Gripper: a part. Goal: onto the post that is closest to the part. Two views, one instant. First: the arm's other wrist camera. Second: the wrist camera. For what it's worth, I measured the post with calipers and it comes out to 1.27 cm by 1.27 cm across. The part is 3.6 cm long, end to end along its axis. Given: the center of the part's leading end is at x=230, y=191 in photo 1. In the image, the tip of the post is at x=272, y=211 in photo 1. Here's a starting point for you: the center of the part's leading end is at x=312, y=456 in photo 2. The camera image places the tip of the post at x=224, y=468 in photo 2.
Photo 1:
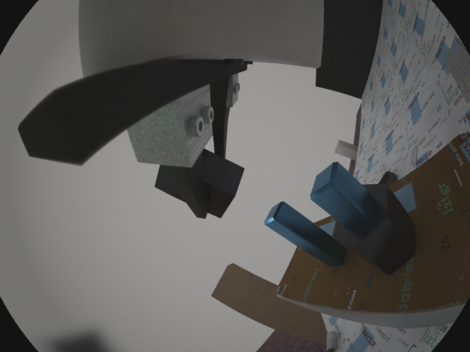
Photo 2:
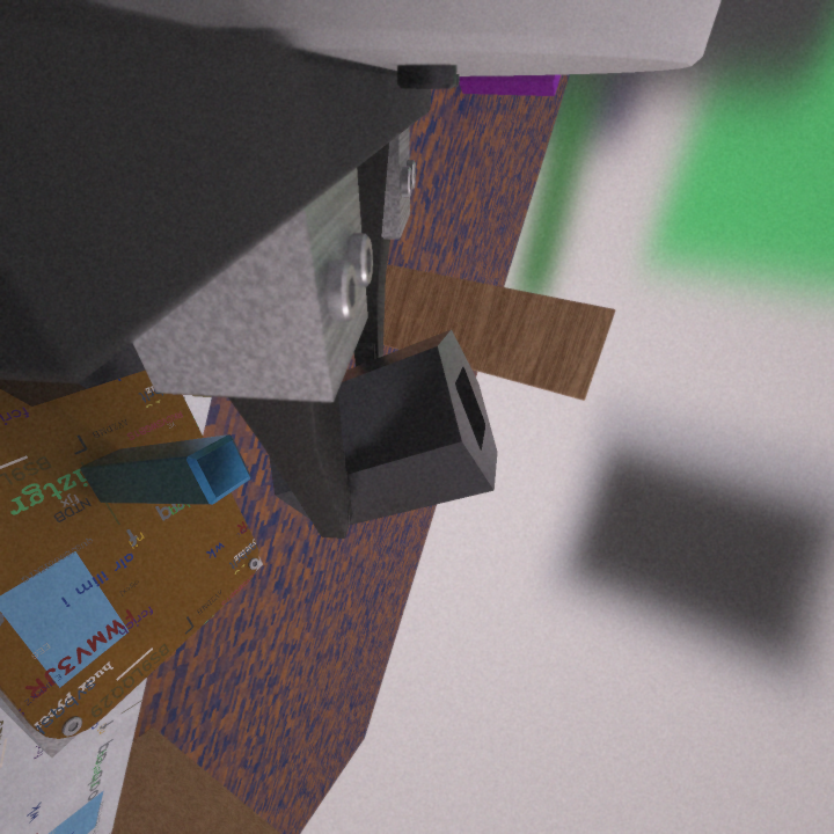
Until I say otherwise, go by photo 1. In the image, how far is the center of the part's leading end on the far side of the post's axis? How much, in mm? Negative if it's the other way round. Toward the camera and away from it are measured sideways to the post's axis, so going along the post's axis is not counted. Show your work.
Photo 1: leading end at x=230, y=191, post at x=272, y=211
Photo 2: leading end at x=312, y=456, post at x=224, y=468
Let g be the gap along the axis, d the offset away from photo 1's camera, and s the offset downward in photo 1
s ≈ 4.1 mm
In photo 1 it looks 23.9 mm out along the axis: 0.97 g + 0.24 d - 0.01 s = 23.9
In photo 2 it looks -1.3 mm across the axis (down is positive): 1.0 d + 0.03 s = -1.3
Solving: g = 25.0 mm, d = -1.4 mm
Answer: -1.4
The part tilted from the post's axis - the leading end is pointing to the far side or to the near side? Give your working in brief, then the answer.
If it were straight, the part would be seen about 92° from end-on
It's seen about 80° from end-on
Its rear end leans 92 - 80 = 12° to the near side, so its leading end points to the far side
Answer: Far side
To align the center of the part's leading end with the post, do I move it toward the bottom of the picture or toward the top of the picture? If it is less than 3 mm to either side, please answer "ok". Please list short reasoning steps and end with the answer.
Leading end at x=230, y=191, post at x=272, y=211
Gap along the axis ≈ 25.0 mm
Pushed straight on, it lands at x=268, y=218
Its miss has a component of 7.5 px toward the bottom of the picture
Scale that way ≈ 1.84 px/mm
Offset = 7.5 / 1.84 = 4.1 mm
Answer: Up
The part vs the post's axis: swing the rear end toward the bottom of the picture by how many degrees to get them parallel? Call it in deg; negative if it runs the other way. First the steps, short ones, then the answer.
Leading end at x=230, y=191
10 mm back along its center line: x=213, y=183
If it were straight, that would be at x=215, y=180
The difference has a component of 3.4 px toward the bottom of the picture
At about 1.88 px/mm, that's 3.4 / 1.88 = 1.8 mm
Its rear end leans asin(1.8 / 10) = 10° that way, so its leading end points toward the top of the picture
Answer: -10
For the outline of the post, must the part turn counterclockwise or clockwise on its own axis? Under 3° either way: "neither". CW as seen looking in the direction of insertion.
neither
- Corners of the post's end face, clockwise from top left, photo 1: x=271, y=207, x=280, y=201, x=272, y=217, x=264, y=221
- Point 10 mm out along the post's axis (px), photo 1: x=257, y=201
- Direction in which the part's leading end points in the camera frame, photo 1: [0.89, 0.43, 0.16]
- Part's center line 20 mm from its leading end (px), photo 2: x=394, y=430
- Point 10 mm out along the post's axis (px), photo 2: x=251, y=466
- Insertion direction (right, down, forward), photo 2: [-0.84, 0.09, 0.53]
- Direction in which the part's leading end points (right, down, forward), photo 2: [-0.90, 0.28, 0.34]
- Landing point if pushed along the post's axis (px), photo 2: x=239, y=462
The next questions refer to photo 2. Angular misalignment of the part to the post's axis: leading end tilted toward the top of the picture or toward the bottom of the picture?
Down
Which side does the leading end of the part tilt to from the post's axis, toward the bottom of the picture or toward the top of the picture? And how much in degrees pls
12° down
